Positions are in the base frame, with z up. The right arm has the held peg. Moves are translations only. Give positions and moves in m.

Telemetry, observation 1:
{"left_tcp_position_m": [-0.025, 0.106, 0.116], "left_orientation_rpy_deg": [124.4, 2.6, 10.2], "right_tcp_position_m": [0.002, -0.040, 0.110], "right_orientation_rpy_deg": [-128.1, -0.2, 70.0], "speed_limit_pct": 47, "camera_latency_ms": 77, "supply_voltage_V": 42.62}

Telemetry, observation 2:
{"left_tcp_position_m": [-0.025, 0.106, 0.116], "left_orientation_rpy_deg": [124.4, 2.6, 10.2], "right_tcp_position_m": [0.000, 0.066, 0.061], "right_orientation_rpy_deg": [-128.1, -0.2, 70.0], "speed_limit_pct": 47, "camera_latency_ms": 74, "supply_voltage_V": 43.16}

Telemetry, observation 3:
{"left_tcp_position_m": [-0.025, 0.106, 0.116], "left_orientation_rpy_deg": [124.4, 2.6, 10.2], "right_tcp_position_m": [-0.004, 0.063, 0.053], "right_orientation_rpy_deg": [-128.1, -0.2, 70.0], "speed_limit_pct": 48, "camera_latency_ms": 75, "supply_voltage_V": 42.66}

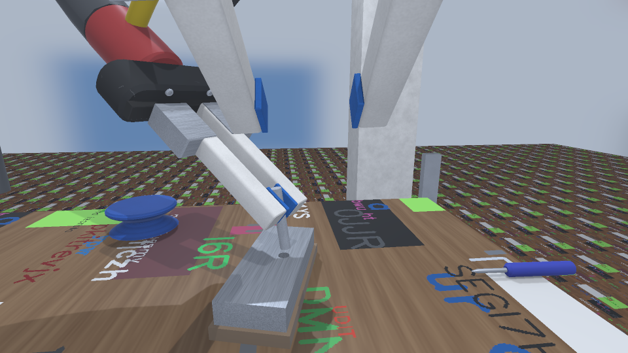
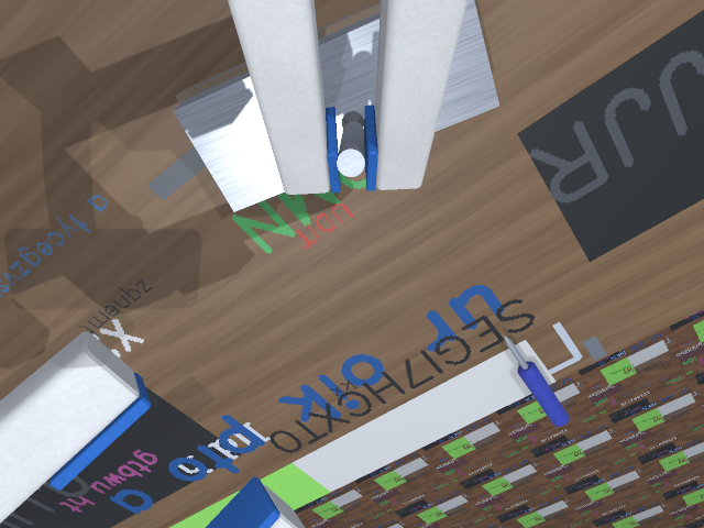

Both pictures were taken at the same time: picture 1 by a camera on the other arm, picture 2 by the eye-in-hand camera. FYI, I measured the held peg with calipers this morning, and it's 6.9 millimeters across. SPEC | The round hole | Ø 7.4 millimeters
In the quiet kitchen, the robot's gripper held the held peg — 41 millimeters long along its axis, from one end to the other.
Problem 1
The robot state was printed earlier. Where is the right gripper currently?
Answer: [-0.004, 0.063, 0.053]
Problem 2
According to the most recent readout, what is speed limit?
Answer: 48%
